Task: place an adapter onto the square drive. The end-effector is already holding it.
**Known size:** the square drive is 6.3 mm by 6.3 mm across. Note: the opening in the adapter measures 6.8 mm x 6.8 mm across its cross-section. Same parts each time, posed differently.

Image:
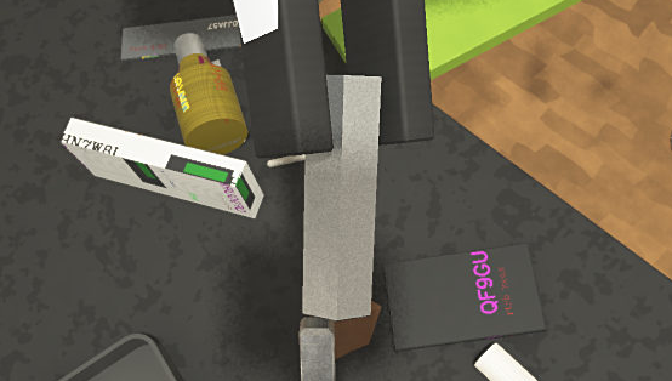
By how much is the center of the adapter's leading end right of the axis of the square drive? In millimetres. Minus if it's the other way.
4

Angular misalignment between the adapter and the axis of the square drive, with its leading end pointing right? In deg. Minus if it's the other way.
-3

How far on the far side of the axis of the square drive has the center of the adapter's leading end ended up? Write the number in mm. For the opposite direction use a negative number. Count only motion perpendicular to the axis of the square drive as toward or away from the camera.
3

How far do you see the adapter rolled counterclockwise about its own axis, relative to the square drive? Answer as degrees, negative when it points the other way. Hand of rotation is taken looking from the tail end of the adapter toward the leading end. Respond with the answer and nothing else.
1

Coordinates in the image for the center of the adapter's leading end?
[336, 309]

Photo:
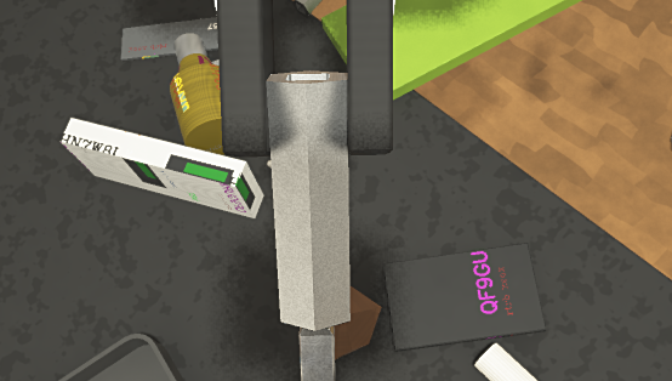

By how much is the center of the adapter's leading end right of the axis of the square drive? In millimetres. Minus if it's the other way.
0

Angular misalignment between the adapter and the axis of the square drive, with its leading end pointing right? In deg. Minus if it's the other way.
0

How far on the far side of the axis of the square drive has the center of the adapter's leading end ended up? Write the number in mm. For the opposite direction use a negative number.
0

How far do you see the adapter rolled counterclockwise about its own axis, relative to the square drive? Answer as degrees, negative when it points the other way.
0

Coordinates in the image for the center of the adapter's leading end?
[316, 313]

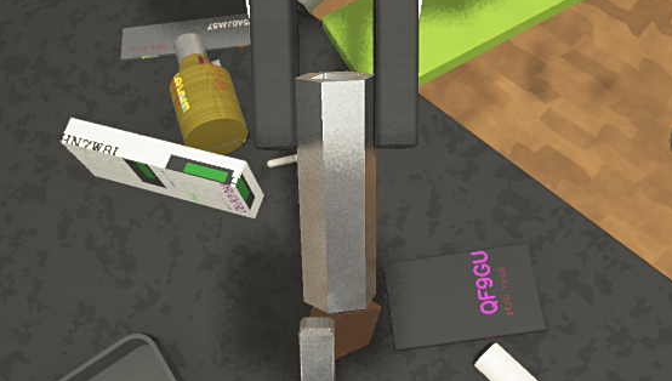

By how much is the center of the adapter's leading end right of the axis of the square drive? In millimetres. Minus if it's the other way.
5

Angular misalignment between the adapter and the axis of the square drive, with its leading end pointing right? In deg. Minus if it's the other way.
0

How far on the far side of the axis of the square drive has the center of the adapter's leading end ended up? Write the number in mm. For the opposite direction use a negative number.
8

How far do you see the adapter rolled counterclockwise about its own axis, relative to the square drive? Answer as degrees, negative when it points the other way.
-18

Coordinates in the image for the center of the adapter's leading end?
[340, 298]

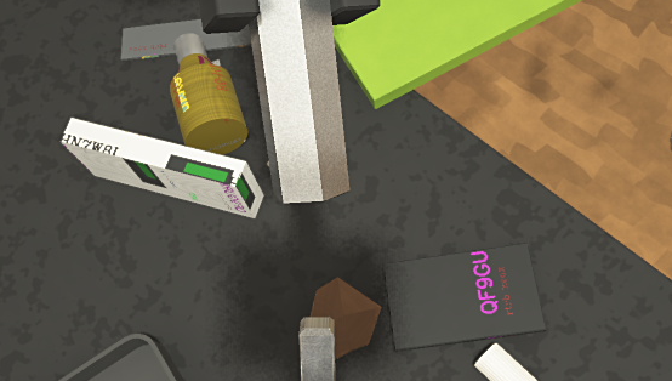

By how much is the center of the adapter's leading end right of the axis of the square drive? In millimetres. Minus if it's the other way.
0

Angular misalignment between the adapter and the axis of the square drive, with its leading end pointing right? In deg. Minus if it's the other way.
5

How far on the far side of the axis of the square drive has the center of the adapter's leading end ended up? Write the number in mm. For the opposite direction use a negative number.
9

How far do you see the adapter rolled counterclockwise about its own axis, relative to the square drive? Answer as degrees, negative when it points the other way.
19

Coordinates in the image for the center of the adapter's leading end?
[311, 194]

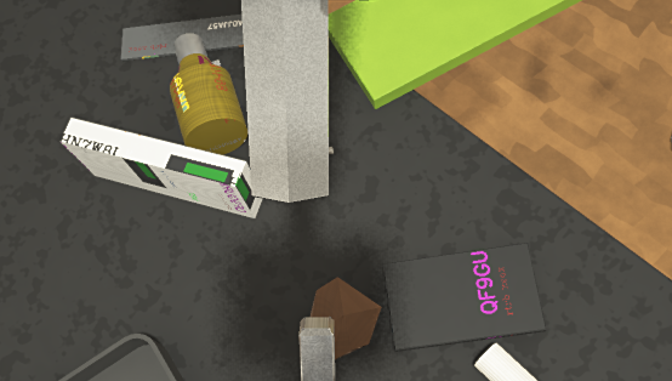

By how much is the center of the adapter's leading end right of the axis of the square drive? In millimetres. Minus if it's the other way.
-3

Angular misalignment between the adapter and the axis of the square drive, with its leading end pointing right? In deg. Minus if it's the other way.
-1

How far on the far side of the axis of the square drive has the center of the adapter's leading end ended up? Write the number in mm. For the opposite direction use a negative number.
-1

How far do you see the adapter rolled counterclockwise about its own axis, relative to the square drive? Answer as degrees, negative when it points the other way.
1

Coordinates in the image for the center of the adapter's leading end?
[291, 190]

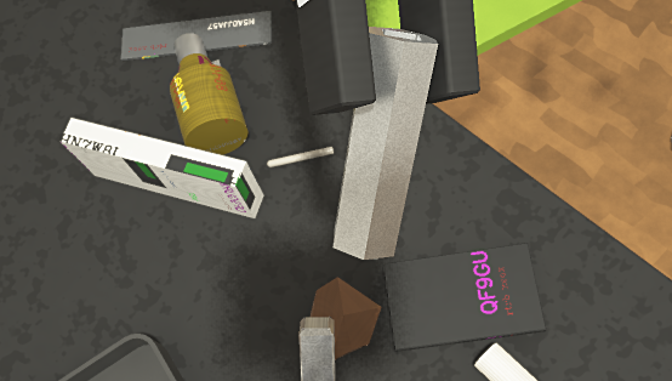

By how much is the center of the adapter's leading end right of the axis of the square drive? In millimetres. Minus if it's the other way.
9

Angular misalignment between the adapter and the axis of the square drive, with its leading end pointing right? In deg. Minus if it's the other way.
-10

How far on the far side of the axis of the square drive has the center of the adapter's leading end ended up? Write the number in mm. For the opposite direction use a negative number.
20

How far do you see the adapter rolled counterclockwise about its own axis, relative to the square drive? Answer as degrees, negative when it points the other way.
0

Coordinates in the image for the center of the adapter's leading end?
[363, 245]

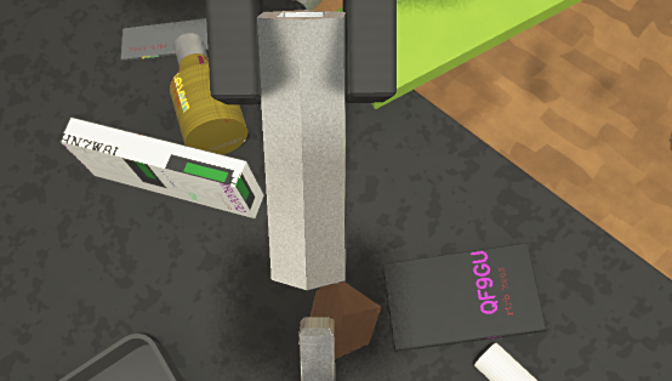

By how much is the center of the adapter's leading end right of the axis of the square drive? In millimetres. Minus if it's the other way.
-1

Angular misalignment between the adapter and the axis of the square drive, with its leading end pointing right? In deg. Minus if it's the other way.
-1

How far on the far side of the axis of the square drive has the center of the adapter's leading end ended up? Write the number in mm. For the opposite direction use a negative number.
-3

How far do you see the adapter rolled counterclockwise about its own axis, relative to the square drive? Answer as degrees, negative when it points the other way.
-2

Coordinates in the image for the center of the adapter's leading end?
[309, 272]

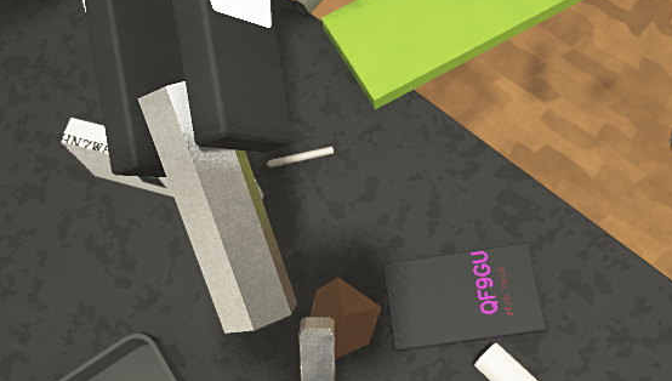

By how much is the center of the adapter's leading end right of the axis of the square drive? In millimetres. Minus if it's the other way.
-10

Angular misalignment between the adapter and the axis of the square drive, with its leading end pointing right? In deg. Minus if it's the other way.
16

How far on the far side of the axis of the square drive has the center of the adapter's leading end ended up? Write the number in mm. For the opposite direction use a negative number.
-2

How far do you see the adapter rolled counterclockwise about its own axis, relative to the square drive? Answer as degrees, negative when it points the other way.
-2

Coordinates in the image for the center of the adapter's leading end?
[262, 319]
